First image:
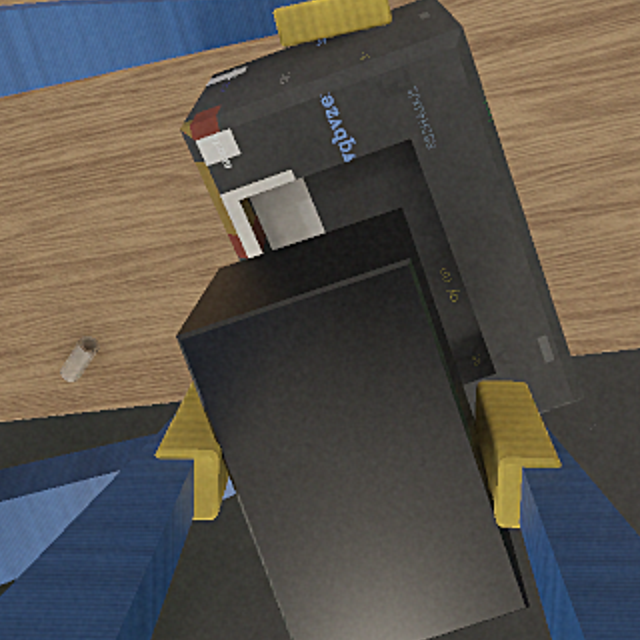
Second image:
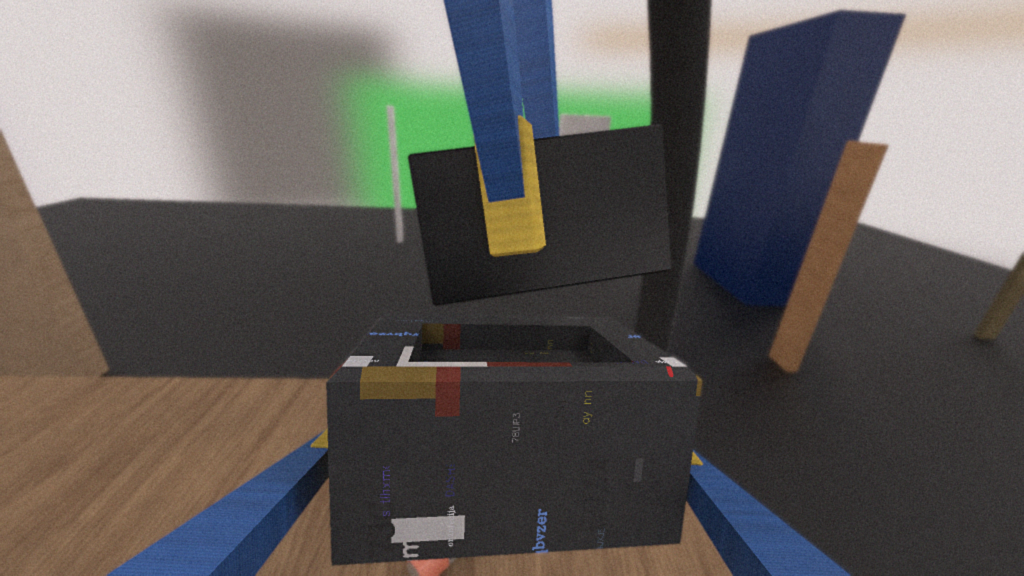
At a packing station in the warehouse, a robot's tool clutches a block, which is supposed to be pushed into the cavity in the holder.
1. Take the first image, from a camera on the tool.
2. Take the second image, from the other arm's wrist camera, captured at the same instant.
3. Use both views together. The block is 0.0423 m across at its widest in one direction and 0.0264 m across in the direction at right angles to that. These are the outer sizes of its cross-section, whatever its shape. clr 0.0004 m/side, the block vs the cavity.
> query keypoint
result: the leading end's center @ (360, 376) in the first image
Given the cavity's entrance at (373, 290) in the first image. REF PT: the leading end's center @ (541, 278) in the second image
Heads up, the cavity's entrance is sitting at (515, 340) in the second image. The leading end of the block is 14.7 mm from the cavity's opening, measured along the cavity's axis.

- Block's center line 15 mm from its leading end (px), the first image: (358, 430)
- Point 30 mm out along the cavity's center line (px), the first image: (386, 412)
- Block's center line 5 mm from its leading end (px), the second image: (538, 254)
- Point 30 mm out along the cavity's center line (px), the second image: (523, 202)
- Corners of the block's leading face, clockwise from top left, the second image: (445, 283), (616, 258), (667, 271), (435, 306)
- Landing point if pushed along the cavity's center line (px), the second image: (537, 346)
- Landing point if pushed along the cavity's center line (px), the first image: (356, 321)

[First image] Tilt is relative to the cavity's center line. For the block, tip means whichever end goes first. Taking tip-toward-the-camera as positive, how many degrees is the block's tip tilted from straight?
-10 degrees

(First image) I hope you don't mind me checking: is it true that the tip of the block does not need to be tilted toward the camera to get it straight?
No

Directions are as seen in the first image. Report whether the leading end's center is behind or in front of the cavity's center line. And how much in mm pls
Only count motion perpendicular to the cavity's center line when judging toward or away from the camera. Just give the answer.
5.0 mm behind

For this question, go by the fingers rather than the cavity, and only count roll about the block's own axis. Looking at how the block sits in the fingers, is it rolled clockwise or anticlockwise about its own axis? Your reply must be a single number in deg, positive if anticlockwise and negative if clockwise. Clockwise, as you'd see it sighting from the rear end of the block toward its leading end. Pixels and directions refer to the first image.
21

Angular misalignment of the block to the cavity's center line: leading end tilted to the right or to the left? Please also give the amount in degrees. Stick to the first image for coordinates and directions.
2° right
